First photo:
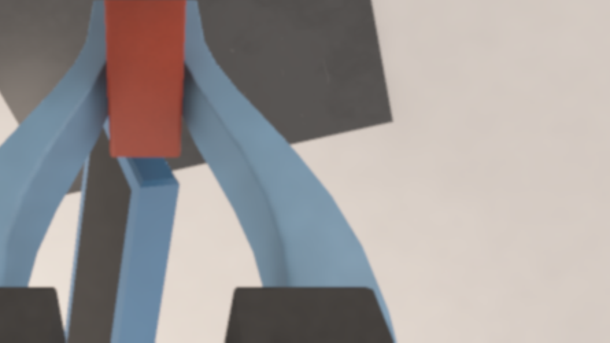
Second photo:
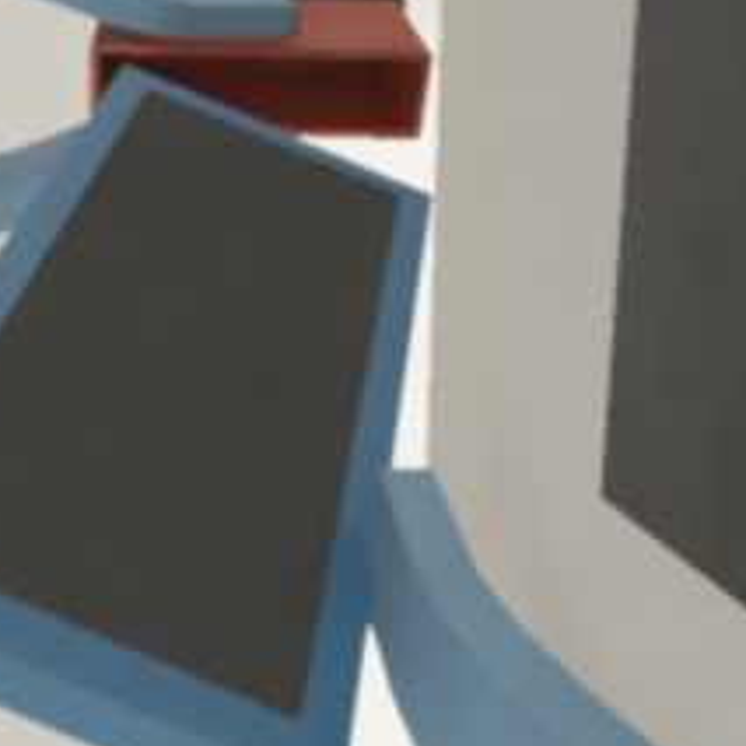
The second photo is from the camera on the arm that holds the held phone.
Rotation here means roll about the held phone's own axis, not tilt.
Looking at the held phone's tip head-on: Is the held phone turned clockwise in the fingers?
no
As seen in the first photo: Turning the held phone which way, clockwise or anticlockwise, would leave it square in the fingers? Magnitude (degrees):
16 degrees clockwise
